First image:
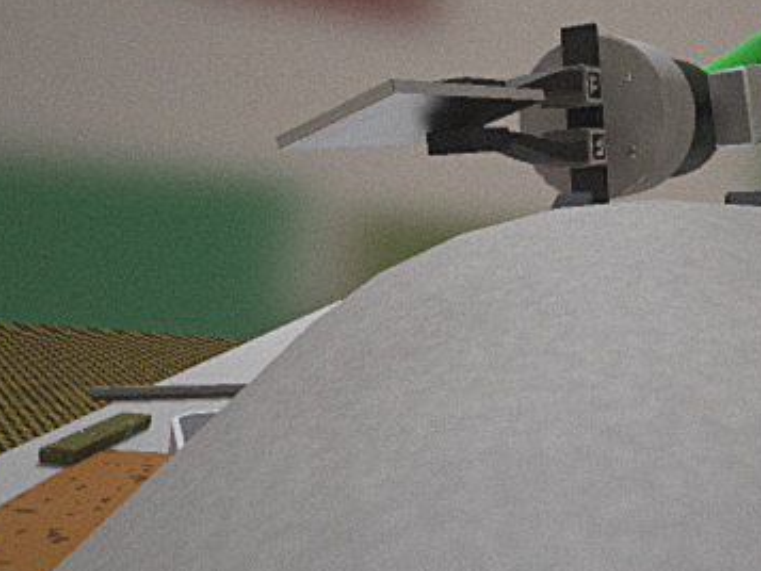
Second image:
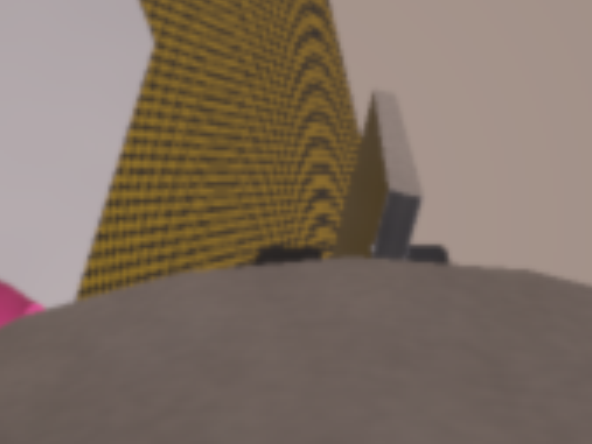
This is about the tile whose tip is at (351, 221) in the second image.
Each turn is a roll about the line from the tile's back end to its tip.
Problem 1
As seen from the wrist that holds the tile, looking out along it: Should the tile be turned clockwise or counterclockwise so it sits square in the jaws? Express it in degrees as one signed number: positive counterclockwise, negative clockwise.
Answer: 14

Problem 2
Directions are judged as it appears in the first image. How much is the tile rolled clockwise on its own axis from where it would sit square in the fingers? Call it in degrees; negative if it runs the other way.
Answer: -14

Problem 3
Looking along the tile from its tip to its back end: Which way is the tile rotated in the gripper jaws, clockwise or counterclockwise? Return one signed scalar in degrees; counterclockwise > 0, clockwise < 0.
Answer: 14

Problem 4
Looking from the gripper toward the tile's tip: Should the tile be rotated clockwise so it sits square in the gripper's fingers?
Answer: no
